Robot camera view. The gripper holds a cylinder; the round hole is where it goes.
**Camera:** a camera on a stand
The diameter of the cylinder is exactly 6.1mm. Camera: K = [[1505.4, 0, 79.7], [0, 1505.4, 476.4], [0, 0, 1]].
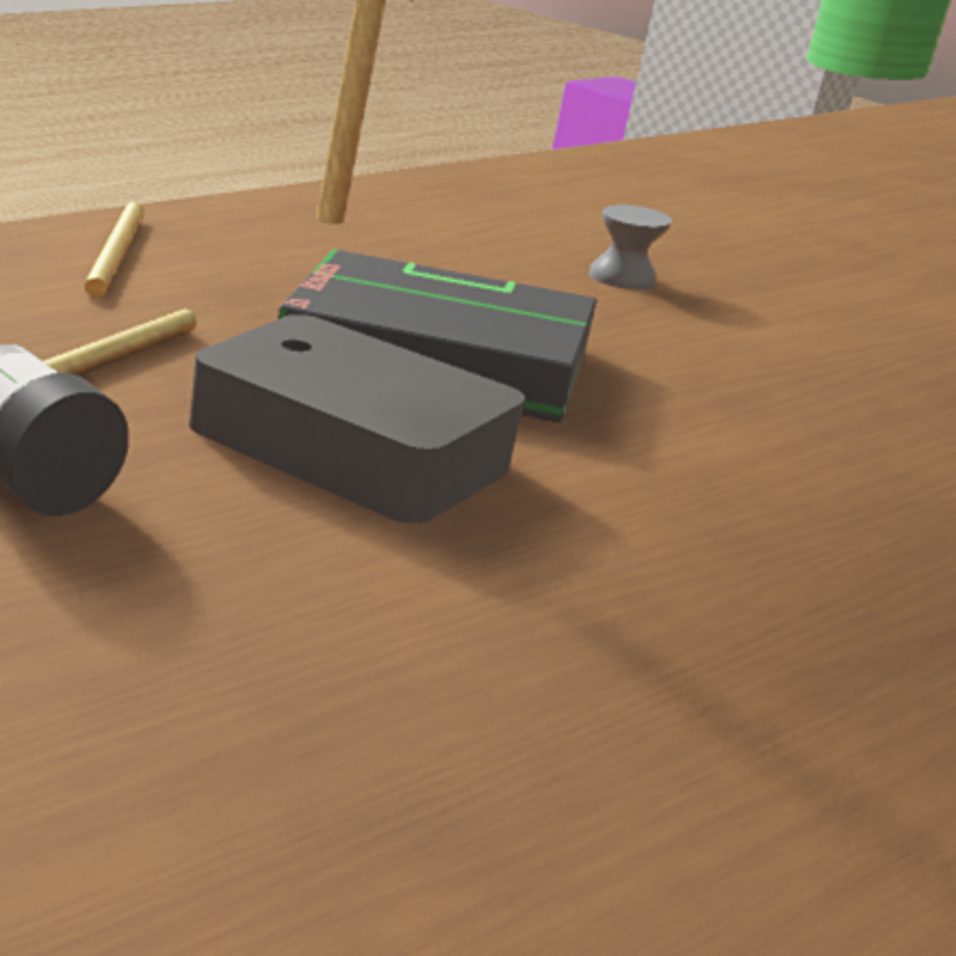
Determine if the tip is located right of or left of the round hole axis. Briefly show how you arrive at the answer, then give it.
Tip at [330, 219], round hole at [296, 345]
Gap along the axis ≈ 30.8 mm
Pushed straight in, it lands at [312, 350]
Its miss has a component of 15.8 px right
Scale that way ≈ 4.42 px/mm
Offset = 15.8 / 4.42 = 3.6 mm
Answer: Right

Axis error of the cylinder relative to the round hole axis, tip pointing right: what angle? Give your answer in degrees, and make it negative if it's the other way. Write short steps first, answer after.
Tip at [330, 219]
30 mm back along its center line: [355, 82]
If it were straight, that would be at [349, 81]
The difference has a component of 6.3 px right
At about 4.85 px/mm, that's 6.3 / 4.85 = 1.3 mm
Its tail end leans asin(1.3 / 30) = 2° that way, so its tip points left
Answer: -2

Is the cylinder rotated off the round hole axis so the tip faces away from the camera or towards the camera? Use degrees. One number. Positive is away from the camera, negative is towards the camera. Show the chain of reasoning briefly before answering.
If it were straight, the cylinder would be seen about 73° from end-on
It's seen about 72° from end-on
Its tail end leans 73 - 72 = 1° towards the camera, so its tip points away from the camera
Answer: 1
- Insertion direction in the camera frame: [-0.06, 0.88, 0.46]
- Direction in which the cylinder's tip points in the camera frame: [-0.10, 0.87, 0.48]
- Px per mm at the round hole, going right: 4.4
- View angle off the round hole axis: 68°
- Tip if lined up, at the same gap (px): [314, 215]
